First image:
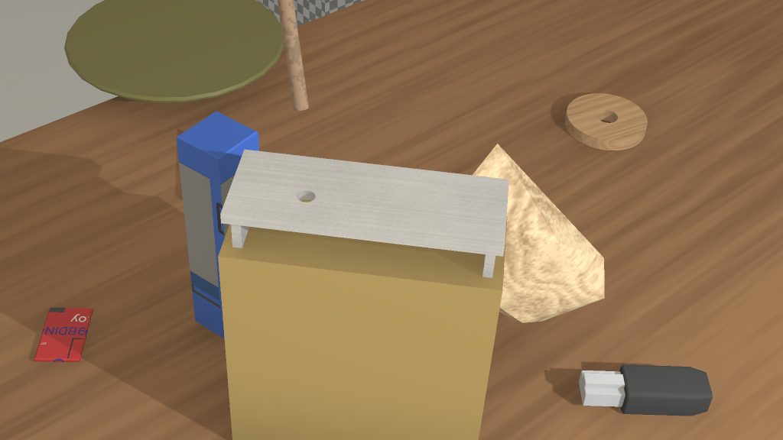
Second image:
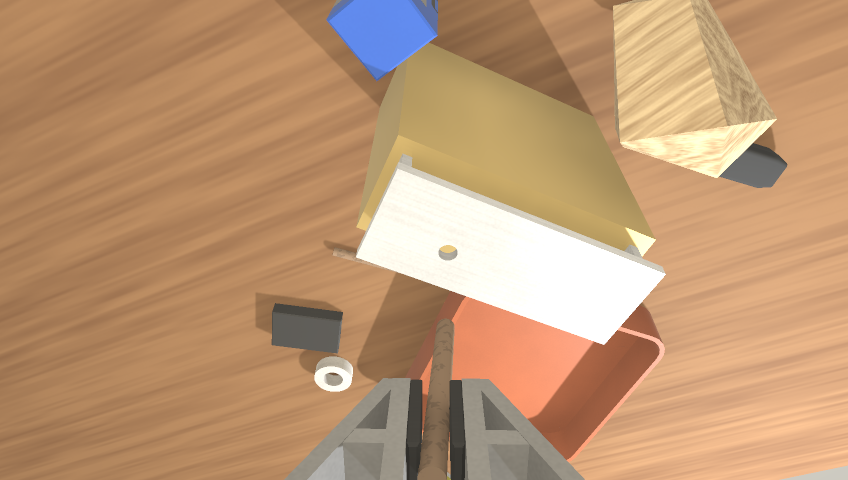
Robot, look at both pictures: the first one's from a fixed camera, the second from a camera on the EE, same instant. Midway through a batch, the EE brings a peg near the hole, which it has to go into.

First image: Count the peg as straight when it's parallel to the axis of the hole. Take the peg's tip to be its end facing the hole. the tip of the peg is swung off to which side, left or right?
right

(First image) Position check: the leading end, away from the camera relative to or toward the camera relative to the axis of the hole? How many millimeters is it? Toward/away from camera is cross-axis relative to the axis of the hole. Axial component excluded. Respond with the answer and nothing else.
Away, 1 mm

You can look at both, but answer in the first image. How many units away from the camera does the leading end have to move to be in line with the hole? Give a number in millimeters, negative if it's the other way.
-1

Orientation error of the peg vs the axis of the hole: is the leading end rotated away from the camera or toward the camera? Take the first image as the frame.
Toward

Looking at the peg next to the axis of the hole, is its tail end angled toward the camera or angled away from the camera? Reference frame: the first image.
Away
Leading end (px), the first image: (301, 108)
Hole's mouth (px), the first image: (306, 196)
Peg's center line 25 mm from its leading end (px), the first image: (288, 21)
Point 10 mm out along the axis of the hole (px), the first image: (306, 170)
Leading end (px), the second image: (445, 327)
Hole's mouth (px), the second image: (447, 252)
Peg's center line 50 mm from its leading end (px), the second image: (434, 450)
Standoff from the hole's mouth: 32 mm
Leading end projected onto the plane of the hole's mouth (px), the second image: (444, 248)
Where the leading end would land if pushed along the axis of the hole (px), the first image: (301, 193)
